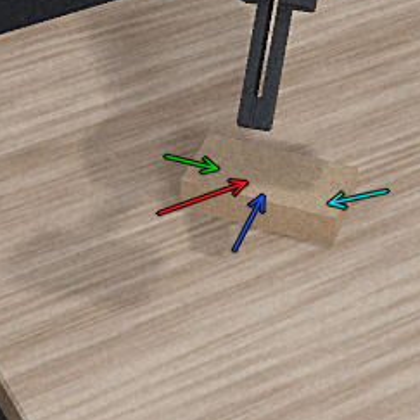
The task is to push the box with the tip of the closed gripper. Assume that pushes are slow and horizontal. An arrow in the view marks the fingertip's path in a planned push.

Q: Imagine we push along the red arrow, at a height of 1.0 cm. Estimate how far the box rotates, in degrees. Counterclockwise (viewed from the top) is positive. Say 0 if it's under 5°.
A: -40
